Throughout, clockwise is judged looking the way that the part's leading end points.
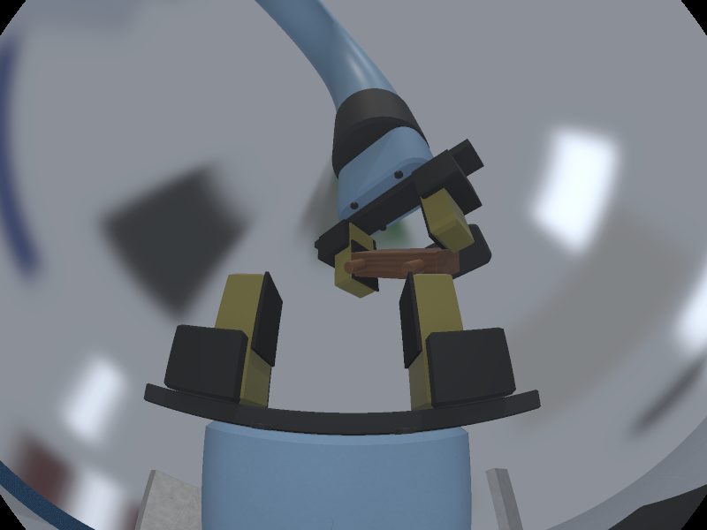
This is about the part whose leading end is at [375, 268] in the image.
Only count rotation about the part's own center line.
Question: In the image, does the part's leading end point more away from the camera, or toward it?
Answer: Toward
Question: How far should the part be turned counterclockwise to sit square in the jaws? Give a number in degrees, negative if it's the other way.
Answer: -25
